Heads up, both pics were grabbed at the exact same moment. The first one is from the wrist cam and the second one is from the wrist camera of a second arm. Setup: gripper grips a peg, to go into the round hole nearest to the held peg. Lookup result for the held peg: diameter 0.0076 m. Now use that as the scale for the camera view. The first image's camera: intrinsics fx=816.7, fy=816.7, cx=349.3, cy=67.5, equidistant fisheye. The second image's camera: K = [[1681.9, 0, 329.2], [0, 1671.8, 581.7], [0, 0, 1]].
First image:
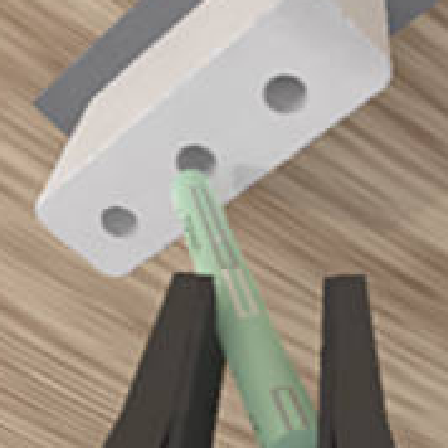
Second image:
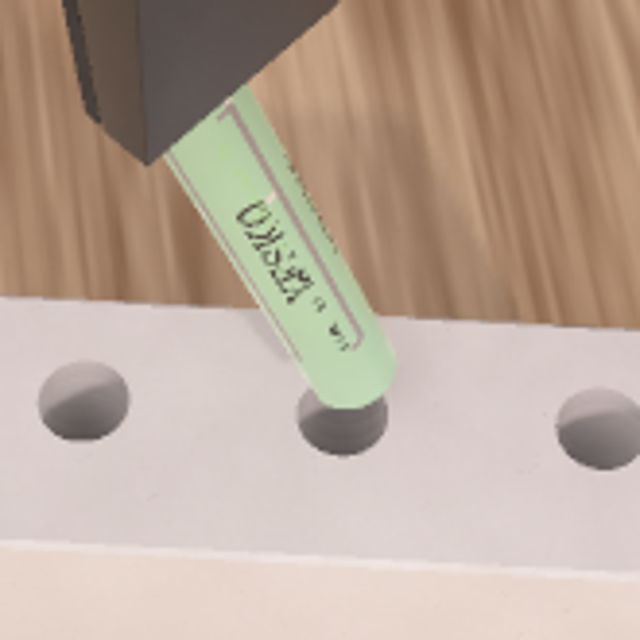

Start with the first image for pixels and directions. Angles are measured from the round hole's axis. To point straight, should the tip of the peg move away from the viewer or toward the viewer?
toward
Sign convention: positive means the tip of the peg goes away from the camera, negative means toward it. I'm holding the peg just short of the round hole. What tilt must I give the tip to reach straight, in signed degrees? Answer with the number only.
-15.2
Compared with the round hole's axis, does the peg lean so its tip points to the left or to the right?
Left
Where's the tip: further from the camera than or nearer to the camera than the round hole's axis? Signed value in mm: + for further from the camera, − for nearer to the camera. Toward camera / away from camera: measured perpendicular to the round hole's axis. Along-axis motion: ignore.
1.2
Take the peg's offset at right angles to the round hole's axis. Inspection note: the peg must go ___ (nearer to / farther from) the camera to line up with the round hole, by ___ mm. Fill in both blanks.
Nearer to, 1.2 mm
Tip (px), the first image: [191, 188]
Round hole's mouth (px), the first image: [196, 163]
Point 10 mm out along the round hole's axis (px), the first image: [187, 194]
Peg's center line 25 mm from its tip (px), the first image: [216, 255]
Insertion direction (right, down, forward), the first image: [0.00, -0.46, 0.89]
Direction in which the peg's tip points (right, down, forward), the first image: [-0.33, -0.29, 0.90]
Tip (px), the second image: [354, 371]
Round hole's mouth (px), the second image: [342, 414]
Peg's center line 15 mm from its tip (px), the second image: [292, 267]
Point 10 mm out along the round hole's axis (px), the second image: [345, 361]
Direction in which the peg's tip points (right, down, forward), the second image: [0.33, 0.44, 0.83]
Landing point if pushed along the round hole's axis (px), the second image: [352, 406]
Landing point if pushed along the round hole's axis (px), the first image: [196, 168]
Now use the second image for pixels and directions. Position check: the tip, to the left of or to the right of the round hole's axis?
Right
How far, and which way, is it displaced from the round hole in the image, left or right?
0.8 mm right
